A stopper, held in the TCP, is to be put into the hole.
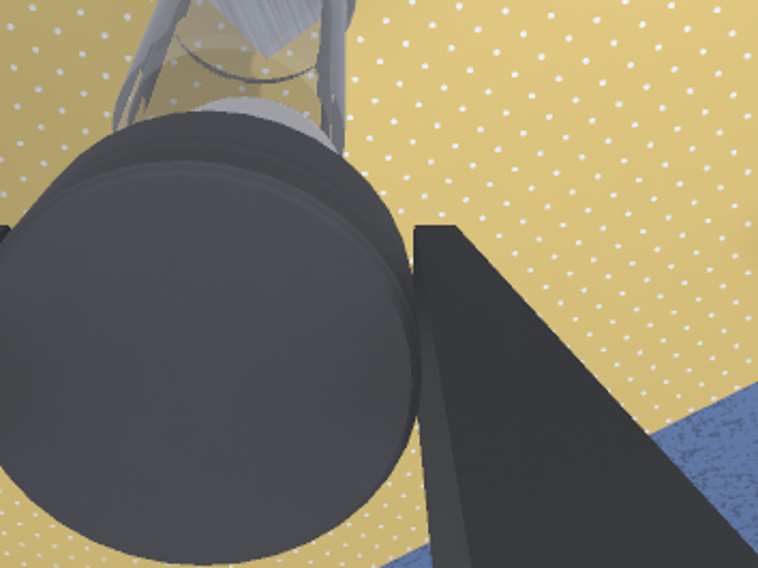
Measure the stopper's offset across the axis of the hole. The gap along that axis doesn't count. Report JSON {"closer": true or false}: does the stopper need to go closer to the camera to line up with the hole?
{"closer": false}
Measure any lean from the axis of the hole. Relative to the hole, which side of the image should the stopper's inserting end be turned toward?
Left
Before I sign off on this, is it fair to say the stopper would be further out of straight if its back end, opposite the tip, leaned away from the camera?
No
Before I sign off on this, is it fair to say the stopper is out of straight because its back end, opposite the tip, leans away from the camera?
No
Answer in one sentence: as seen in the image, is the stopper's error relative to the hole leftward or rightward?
Its error is rightward.
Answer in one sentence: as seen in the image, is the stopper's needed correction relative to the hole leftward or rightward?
Its needed correction is leftward.
